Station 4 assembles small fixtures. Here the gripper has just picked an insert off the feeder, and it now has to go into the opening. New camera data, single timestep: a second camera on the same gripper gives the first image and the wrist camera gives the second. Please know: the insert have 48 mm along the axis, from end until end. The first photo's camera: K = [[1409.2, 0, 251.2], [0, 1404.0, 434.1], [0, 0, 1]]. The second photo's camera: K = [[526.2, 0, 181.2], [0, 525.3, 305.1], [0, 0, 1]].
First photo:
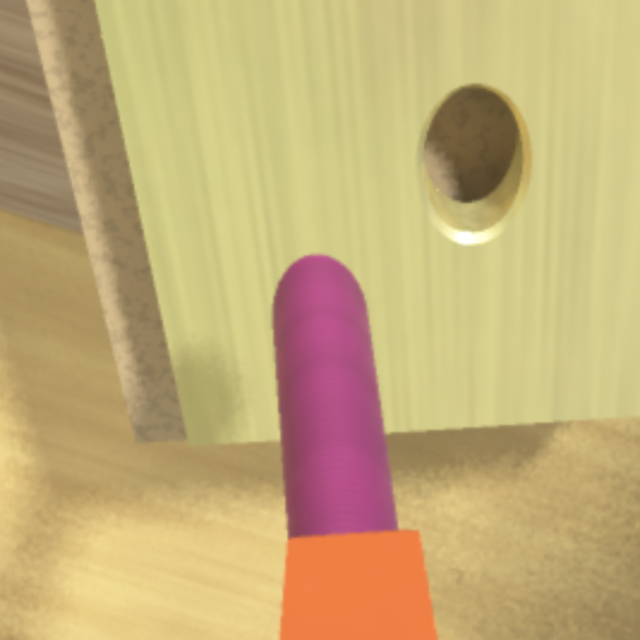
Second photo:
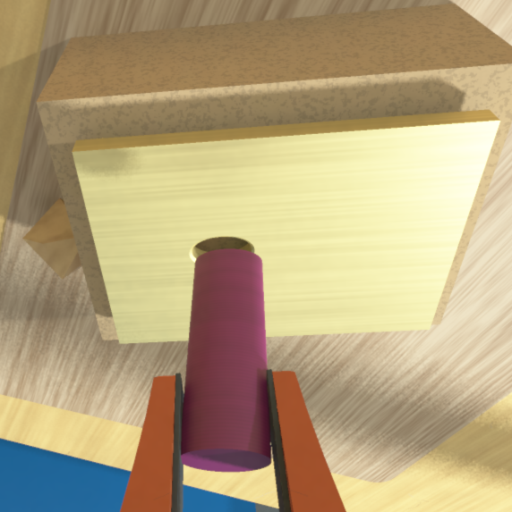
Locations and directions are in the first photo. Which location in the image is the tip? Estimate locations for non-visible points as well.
(320, 322)
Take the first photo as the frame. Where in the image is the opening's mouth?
(473, 167)
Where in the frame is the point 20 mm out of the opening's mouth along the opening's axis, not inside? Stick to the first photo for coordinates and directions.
(493, 297)
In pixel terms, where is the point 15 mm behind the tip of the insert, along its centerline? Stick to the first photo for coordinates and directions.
(334, 453)
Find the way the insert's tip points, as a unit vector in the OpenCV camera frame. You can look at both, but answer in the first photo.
[-0.04, -0.73, 0.68]
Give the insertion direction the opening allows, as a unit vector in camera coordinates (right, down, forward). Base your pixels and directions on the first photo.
[0.03, -0.69, 0.72]
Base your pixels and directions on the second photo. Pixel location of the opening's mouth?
(221, 252)
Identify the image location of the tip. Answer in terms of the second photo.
(228, 262)
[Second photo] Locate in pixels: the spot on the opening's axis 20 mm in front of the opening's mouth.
(224, 301)
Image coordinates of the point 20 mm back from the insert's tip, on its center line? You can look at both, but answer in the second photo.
(227, 329)
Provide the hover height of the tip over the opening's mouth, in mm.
23.0
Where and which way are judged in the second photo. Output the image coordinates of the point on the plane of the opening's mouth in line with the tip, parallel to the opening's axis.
(224, 206)
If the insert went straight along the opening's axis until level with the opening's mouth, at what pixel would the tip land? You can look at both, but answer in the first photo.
(318, 170)
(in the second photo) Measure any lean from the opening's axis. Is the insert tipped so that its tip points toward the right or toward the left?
Its tip points toward the right.
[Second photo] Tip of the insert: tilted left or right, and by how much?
Right by 4°
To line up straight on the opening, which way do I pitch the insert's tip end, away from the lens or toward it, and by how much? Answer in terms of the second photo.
Away from the lens, 3°
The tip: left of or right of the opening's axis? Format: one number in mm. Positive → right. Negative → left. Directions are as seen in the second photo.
1.4
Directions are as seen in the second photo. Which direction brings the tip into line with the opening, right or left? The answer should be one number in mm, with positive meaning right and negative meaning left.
-1.4
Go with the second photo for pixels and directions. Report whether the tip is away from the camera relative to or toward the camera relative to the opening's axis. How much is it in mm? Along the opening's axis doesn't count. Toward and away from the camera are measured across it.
14.7 mm toward
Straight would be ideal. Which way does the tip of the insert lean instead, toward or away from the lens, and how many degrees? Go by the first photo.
Toward the lens, 4°
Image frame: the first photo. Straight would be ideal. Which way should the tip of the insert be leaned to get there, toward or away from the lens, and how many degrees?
Away from the lens, 4°
